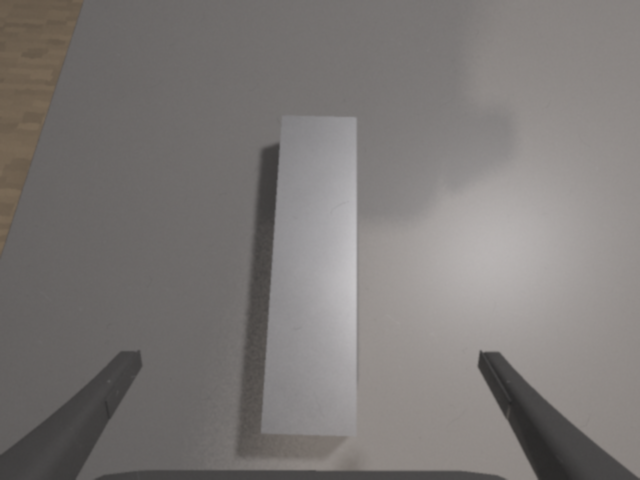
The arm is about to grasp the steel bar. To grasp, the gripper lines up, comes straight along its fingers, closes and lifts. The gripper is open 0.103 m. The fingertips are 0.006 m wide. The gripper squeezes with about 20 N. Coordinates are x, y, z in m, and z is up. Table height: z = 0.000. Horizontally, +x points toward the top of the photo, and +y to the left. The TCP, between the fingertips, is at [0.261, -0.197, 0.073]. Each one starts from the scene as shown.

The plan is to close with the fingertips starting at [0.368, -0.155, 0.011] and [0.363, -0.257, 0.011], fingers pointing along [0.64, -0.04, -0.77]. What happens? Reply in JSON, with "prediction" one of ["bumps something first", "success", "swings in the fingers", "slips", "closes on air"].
{"prediction": "swings in the fingers"}

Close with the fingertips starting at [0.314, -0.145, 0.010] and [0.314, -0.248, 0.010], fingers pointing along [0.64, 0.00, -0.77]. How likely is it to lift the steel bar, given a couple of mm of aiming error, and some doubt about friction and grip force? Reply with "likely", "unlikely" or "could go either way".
likely

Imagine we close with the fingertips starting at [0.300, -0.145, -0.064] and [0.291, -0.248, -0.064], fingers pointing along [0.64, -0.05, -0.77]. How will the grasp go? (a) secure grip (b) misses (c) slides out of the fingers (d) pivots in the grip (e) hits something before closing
e

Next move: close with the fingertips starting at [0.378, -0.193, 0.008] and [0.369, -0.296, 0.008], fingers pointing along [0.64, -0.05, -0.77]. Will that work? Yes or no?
No

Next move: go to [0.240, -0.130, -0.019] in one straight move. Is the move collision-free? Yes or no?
No

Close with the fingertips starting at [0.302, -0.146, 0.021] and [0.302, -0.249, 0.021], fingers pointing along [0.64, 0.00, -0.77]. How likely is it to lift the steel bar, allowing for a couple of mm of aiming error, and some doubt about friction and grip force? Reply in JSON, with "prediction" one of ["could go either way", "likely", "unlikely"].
{"prediction": "could go either way"}

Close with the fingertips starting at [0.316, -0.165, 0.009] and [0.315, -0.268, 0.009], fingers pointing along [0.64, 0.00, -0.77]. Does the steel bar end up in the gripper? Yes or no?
Yes

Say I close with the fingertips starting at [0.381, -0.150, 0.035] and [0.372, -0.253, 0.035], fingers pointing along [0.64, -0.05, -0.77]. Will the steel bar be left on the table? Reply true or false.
true

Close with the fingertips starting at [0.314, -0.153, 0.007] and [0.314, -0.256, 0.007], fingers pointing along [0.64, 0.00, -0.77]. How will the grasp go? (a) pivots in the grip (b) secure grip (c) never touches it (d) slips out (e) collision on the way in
b
